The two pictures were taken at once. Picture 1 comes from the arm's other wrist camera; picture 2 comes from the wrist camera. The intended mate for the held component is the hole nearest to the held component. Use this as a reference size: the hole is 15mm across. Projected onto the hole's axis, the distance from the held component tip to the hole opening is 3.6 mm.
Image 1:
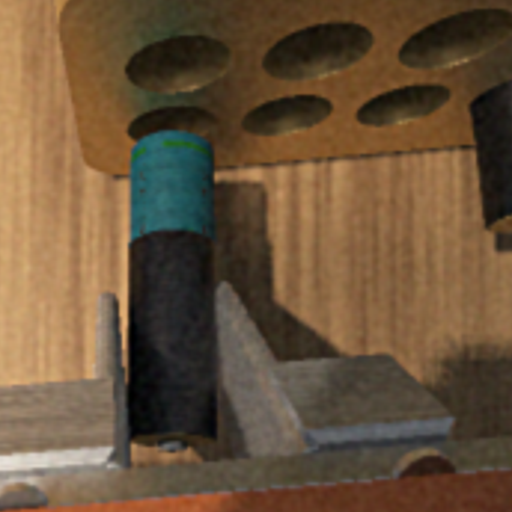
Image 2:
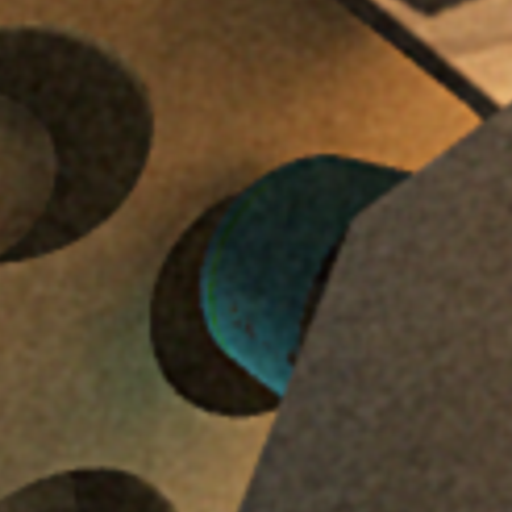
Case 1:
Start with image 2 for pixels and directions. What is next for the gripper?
Swing the held component's back end 11.4 degrees up in the image, pivoting on its tip. Move the held component 2 mm down in the image and 1 mm toward the camera. Then slide it straight in.
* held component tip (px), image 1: (172, 153)
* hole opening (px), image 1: (171, 127)
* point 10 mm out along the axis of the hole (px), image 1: (176, 185)
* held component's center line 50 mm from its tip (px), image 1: (171, 441)
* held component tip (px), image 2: (309, 259)
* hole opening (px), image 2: (266, 295)
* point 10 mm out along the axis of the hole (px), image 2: (325, 292)
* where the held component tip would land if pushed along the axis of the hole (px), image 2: (289, 261)
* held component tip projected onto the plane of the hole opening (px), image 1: (170, 133)
